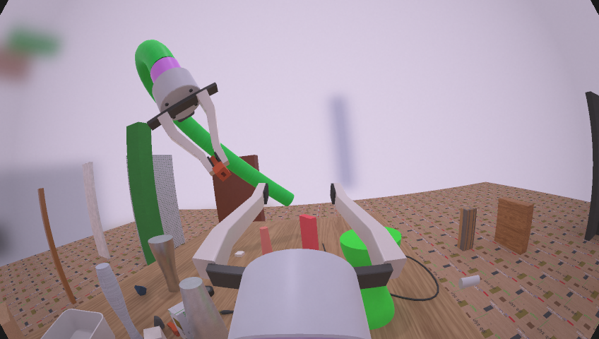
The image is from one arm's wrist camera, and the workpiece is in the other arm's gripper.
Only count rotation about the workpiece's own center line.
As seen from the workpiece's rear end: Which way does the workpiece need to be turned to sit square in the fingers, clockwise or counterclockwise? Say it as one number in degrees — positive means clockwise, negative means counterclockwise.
-10
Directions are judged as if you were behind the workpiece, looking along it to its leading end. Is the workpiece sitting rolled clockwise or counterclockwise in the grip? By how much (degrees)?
Clockwise, 10 degrees
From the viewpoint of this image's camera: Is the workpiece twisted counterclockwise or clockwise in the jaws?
Counterclockwise
